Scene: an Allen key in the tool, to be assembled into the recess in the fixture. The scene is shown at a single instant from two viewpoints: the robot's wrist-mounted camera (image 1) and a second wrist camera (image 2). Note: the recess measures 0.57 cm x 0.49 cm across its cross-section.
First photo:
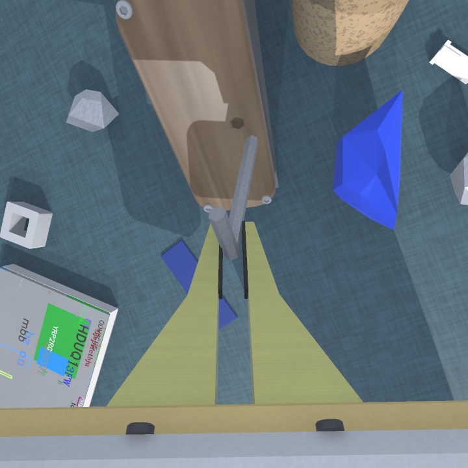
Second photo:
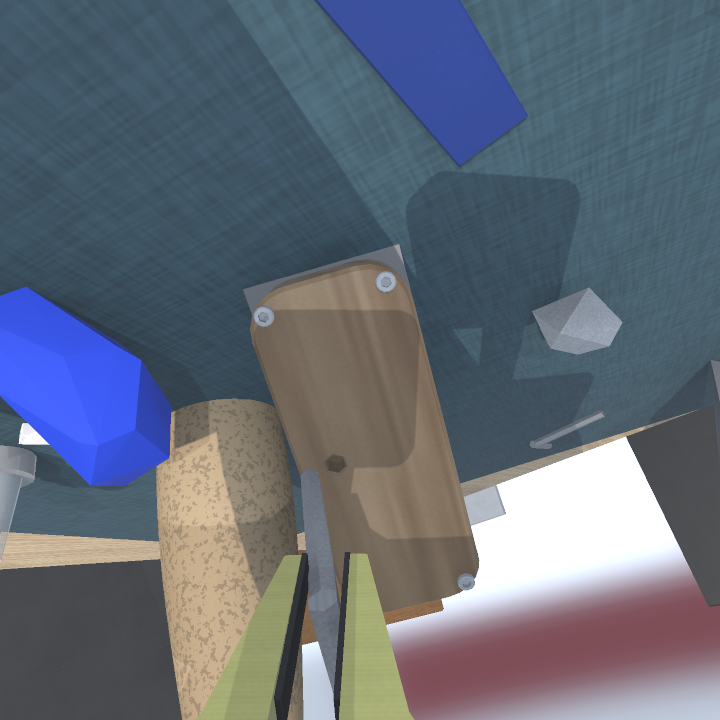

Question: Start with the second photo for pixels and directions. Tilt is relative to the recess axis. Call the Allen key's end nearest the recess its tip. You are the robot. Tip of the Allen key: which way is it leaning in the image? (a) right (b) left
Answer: b

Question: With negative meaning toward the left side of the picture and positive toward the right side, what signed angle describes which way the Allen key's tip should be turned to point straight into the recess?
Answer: +7°

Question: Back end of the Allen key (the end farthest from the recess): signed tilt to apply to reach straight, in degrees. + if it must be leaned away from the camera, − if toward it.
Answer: 7°

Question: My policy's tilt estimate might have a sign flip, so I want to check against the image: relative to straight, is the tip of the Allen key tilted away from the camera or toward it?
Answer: The tip is tilted away from the camera.

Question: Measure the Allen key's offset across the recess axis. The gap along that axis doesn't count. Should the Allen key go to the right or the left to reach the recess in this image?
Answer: The right

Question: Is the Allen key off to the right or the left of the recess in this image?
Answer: The left

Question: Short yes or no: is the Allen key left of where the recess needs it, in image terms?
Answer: Yes
